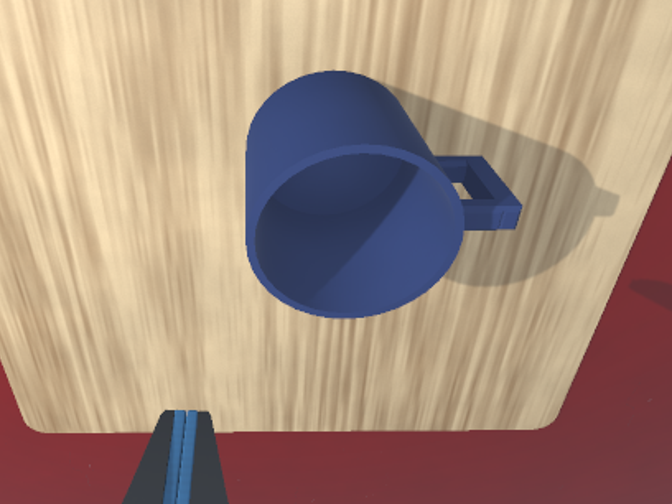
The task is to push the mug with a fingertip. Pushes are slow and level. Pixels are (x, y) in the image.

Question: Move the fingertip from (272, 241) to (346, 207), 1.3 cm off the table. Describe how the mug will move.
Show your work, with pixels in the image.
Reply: In the image, it goes mostly right.
The center of mass is at (349, 180). Projected to the push's height, it's at (342, 160).
The push's line passes below the center of mass.
Pushing right, below the center of mass, turns it counterclockwise.
Answer: It slides, and turns counterclockwise by about 30° (seen from above).
